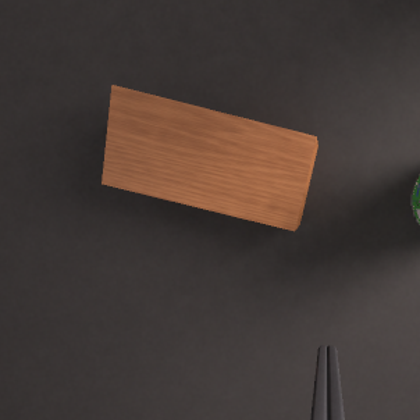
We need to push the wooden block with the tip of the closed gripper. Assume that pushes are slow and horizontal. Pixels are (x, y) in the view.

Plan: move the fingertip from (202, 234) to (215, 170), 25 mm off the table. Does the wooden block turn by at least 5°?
No.
